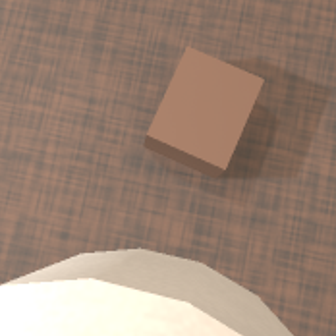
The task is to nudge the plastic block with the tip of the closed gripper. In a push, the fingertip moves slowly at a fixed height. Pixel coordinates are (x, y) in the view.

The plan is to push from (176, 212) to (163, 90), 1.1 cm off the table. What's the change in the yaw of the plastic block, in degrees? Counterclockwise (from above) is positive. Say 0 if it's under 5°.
-40

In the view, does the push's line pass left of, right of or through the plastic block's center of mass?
Left of it

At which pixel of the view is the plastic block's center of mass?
(201, 114)

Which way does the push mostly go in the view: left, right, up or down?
up
